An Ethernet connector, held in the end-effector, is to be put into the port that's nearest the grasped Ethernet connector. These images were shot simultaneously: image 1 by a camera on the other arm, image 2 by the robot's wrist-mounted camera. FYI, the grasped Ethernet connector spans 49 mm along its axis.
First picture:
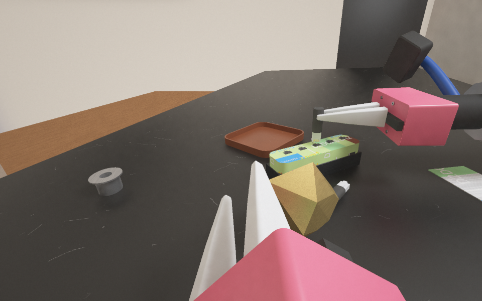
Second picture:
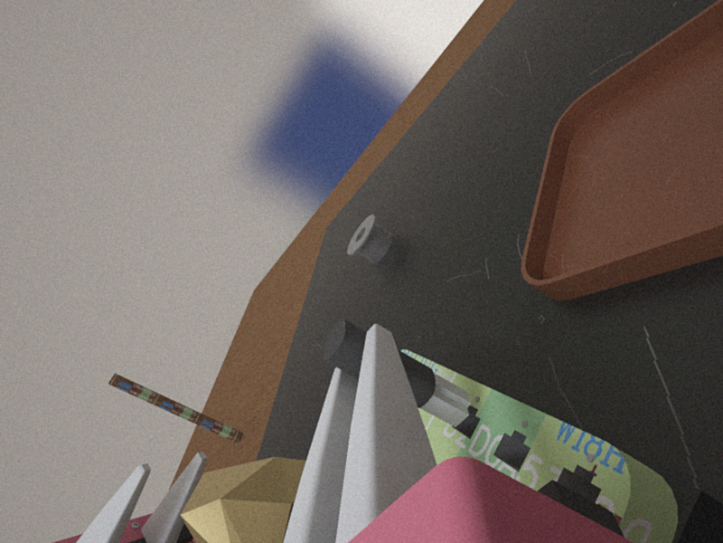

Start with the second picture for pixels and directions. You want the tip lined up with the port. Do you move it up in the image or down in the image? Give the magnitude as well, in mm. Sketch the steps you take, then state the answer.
Tip at (459, 408), port at (465, 422)
Gap along the axis ≈ 5.1 mm
Pushed straight in, it lands at (471, 414)
Its miss has a component of 9.7 px up in the image
Scale that way ≈ 3.05 px/mm
Offset = 9.7 / 3.05 = 3.2 mm
Final answer: Down, 3.2 mm
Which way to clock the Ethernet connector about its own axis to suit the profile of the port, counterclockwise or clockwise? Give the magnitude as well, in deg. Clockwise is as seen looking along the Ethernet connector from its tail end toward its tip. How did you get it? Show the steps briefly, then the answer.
Across its tip, its midline runs from (450, 416) to (468, 400)
Matched to the port, that would run from (453, 420) to (465, 396)
So it's rolled about 32° clockwise
Final answer: Counterclockwise, 32 deg
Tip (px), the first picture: (315, 141)
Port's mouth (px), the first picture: (316, 145)
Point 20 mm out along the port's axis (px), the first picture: (317, 132)
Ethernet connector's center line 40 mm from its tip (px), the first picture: (318, 114)
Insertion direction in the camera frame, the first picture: [0.06, 0.90, 0.43]
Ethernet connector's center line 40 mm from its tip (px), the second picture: (359, 353)
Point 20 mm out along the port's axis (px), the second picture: (418, 396)
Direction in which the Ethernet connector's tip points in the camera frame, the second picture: [0.82, 0.49, 0.29]
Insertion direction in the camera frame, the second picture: [0.81, 0.50, 0.30]
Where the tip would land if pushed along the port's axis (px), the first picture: (315, 144)
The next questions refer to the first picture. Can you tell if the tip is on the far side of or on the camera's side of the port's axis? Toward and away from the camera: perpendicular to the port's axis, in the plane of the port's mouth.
Far side
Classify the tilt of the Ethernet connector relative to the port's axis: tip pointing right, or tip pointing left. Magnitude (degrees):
0 deg
